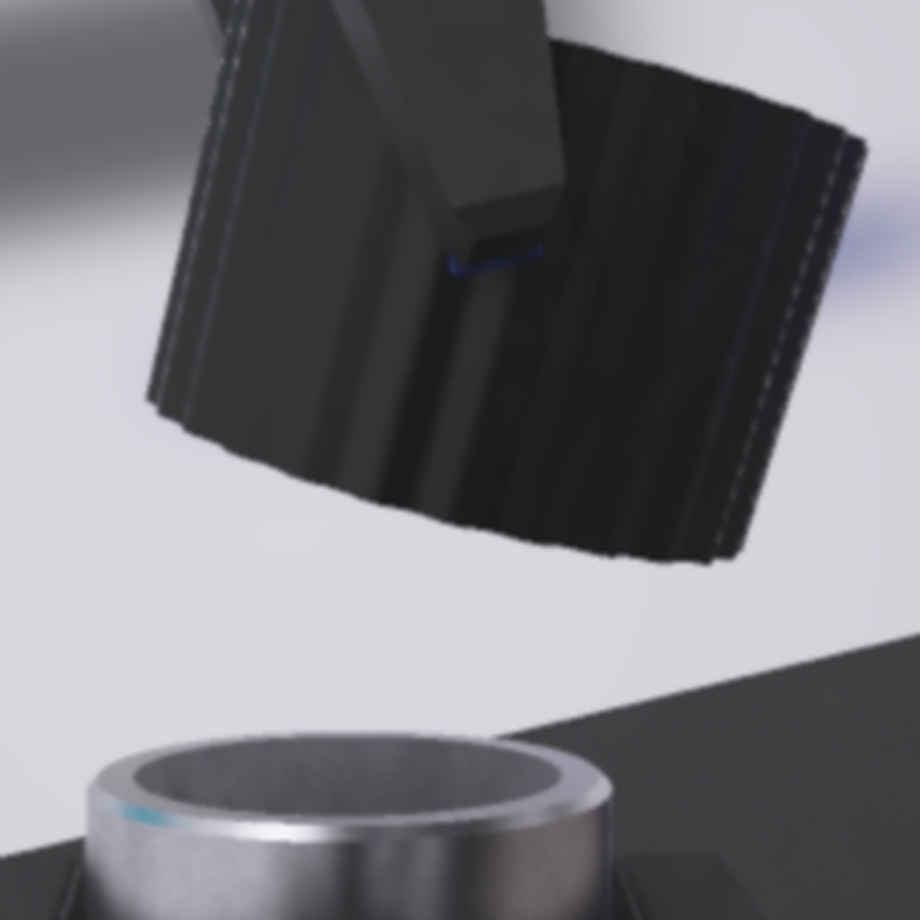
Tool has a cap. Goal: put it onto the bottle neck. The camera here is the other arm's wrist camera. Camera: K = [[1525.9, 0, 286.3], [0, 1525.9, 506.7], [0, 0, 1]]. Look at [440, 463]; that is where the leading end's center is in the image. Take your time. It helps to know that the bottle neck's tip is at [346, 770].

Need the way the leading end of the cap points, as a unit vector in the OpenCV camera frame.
[-0.24, 0.95, 0.21]

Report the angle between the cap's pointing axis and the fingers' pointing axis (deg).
35 degrees

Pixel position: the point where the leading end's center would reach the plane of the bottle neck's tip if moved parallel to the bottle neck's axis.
[443, 774]

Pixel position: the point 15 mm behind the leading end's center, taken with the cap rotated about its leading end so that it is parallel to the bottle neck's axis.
[438, 272]

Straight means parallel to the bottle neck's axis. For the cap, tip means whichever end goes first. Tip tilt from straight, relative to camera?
10° away from the camera.

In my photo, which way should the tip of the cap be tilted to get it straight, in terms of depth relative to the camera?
Toward the camera

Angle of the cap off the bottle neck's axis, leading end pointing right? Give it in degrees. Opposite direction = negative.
-15

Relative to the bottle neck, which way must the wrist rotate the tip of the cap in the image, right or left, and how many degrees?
Right, 15 degrees
